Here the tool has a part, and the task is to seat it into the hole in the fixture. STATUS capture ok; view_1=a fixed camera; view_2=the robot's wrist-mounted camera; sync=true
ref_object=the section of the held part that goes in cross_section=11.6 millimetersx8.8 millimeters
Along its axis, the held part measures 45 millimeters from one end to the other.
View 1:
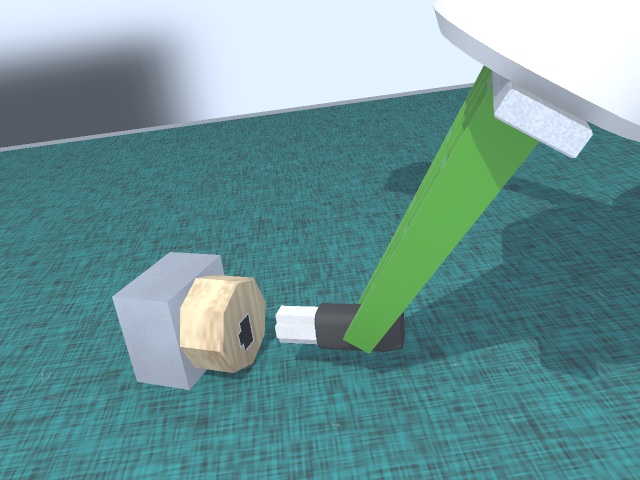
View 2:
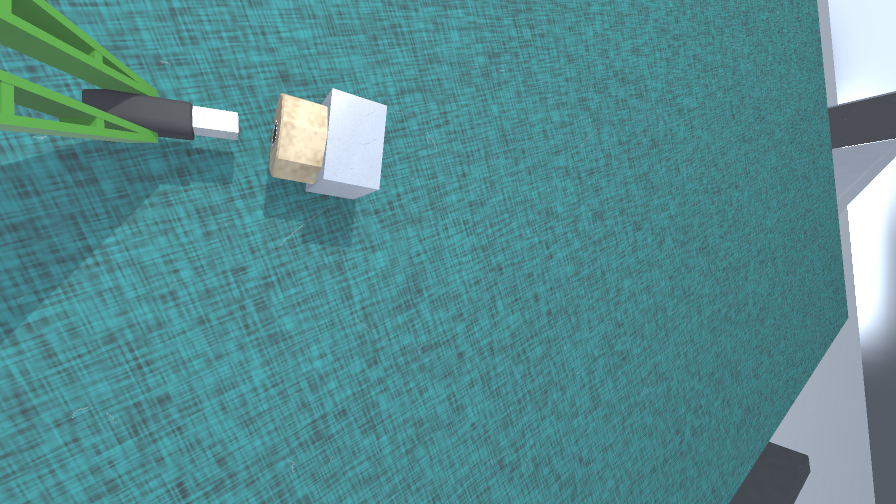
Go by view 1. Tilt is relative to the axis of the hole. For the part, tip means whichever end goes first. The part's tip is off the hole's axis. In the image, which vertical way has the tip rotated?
Down
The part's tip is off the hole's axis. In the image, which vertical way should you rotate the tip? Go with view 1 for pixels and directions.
Up
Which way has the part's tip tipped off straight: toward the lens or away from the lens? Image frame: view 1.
Toward the lens, by 5°.
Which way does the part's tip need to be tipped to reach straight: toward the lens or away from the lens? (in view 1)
Away from the lens, by 5°.
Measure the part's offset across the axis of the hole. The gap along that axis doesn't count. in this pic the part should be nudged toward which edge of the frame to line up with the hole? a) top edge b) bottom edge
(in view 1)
b
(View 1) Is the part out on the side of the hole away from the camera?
No
